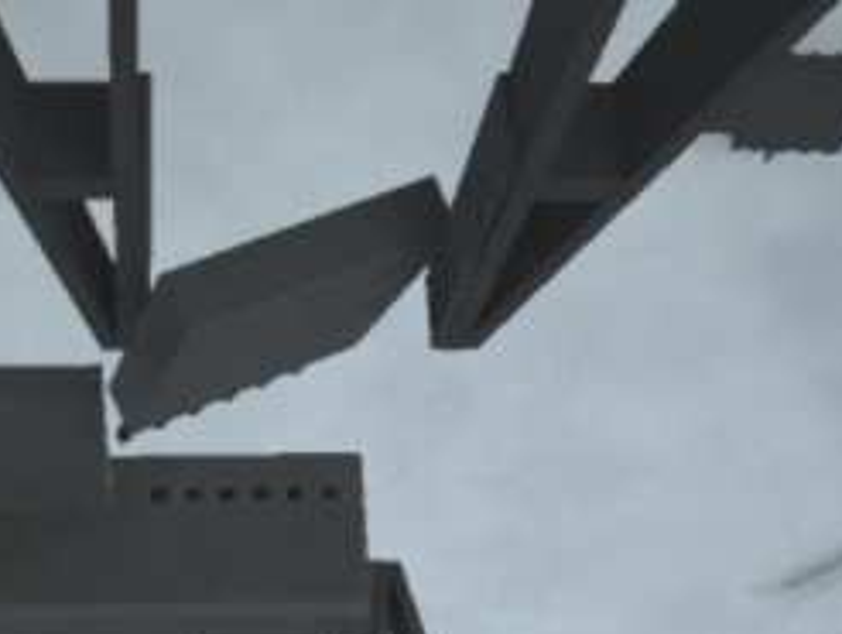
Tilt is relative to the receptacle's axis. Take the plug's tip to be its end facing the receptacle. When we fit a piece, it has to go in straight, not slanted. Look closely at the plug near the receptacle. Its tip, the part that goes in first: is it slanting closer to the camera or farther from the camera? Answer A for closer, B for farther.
B

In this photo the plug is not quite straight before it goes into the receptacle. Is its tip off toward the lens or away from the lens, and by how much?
Away from the lens, 10.4°

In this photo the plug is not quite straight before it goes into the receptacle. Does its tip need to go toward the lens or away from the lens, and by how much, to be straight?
Toward the lens, 10.4°

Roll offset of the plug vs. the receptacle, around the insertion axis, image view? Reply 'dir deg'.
ccw 26.9

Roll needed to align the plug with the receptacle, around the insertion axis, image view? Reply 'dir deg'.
cw 26.9

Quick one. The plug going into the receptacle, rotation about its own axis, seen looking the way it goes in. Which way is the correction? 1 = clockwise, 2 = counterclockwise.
1

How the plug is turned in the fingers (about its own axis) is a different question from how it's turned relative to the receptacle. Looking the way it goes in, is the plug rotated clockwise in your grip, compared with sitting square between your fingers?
No

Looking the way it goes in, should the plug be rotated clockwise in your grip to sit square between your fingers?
Yes

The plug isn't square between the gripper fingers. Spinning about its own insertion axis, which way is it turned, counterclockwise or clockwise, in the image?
counterclockwise

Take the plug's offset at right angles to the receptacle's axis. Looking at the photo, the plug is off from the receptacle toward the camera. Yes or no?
Yes

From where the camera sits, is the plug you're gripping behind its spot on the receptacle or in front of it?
In front

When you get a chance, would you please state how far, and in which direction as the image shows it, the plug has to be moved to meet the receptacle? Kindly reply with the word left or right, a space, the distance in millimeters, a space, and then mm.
right 6.0 mm

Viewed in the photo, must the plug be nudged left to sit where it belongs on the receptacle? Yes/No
No

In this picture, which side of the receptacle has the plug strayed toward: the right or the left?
It has strayed toward the left.

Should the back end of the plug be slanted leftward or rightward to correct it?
It should be slanted leftward.

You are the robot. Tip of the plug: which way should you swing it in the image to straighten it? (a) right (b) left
a
